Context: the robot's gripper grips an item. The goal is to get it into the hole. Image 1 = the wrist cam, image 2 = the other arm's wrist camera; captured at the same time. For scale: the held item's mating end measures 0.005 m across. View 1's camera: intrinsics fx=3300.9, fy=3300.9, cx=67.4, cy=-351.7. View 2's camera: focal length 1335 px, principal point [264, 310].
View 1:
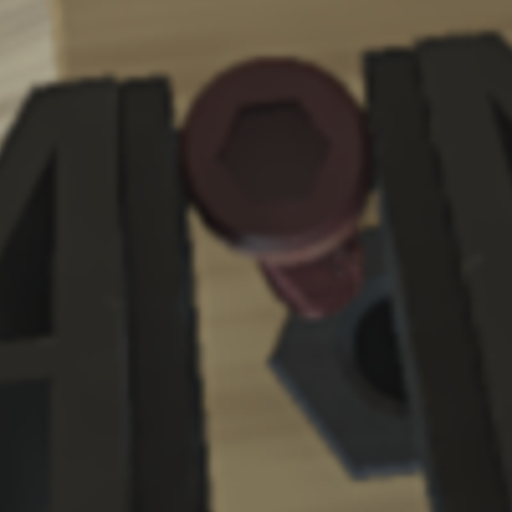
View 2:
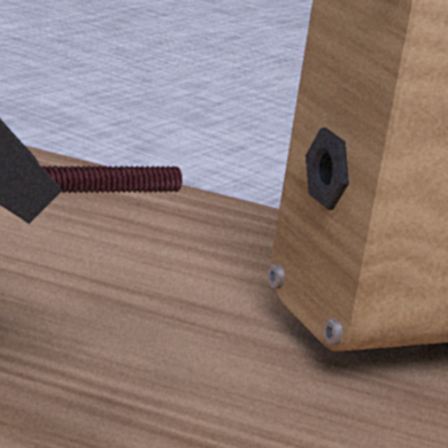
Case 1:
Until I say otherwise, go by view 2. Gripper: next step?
Tilt the item's rear end 2° away from the camera, pivoting on its tip. Move the item 1.5 mm up in the image and 4.8 mm away from the camera. Then guide it straight in.
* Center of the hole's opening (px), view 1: [407, 344]
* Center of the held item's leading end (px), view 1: [315, 267]
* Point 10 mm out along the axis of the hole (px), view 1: [410, 319]
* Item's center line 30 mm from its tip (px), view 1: [280, 170]
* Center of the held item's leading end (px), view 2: [177, 179]
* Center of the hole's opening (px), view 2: [322, 168]
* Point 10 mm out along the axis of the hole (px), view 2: [277, 169]
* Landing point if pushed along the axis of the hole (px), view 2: [334, 176]
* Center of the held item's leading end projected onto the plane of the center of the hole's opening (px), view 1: [322, 359]
